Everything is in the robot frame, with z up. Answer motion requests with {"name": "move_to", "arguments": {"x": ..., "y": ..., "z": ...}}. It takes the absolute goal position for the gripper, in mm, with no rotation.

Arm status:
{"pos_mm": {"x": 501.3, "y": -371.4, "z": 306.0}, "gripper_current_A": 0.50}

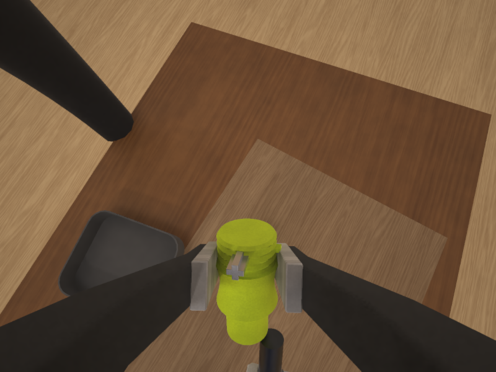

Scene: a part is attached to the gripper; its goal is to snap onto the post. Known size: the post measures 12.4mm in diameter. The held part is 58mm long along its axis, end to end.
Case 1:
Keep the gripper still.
{"name": "move_to", "arguments": {"x": 501.3, "y": -371.4, "z": 306.0}}
